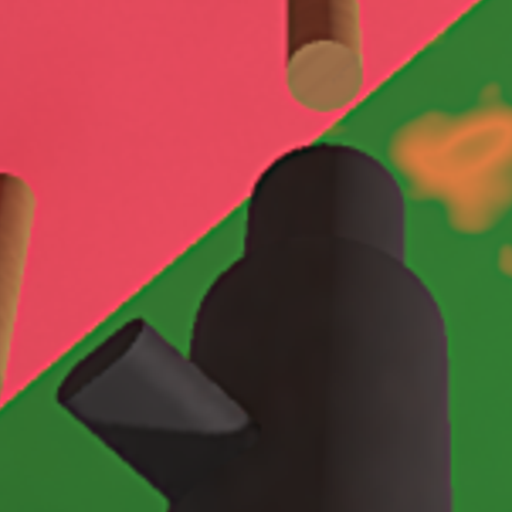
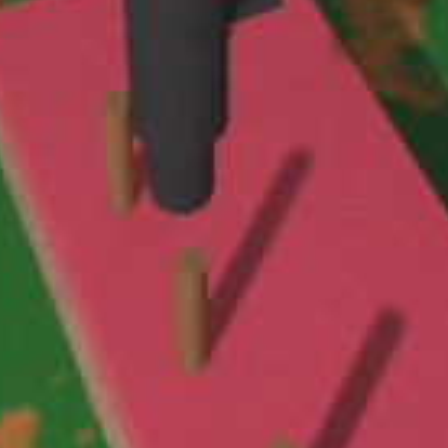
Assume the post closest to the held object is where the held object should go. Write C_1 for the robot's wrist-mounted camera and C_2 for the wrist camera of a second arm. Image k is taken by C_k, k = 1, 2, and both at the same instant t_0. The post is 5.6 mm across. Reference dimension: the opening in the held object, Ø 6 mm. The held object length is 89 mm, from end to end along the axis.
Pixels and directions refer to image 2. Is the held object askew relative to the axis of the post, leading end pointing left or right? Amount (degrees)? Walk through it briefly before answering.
Leading end at (181, 189)
30 mm back along its center line: (178, 62)
If it were straight, that would be at (177, 68)
The difference has a component of 0.6 px right
At about 6.64 px/mm, that's 0.6 / 6.64 = 0.1 mm
Its back end leans asin(0.1 / 30) = 0° that way
=> 0 degrees
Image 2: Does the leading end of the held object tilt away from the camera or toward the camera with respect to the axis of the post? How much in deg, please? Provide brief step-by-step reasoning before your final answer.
If it were straight, the held object would be seen about 36° from end-on
It's seen about 38° from end-on
Its back end leans 38 - 36 = 2° away from the camera, so its leading end points toward the camera
=> Toward, 2 degrees
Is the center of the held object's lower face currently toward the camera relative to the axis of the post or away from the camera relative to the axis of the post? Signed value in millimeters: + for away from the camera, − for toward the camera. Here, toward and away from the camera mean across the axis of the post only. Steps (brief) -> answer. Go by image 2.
Image 2: leading end at (181, 189), post at (190, 261)
Image 1: leading end at (326, 211), post at (324, 76)
Let g be the gap along the axis, d the offset away from image 2's camera, and s the offset to the right in image 2
s ≈ -1.0 mm
In image 2 it looks 11.2 mm out along the axis: 0.55 g + 0.83 d = 11.2
In image 1 it looks -0.2 mm across the axis (right is positive): -0.94 d - 0.35 s = -0.2
Solving: g = 19.5 mm, d = 0.6 mm
=> +0.6
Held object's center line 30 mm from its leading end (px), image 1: (313, 457)
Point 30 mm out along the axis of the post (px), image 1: (331, 271)
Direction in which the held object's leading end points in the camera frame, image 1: [0.04, -0.49, 0.87]
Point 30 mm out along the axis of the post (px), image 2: (187, 151)
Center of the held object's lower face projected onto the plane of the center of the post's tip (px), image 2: (184, 258)
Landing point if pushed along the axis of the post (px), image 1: (322, 91)
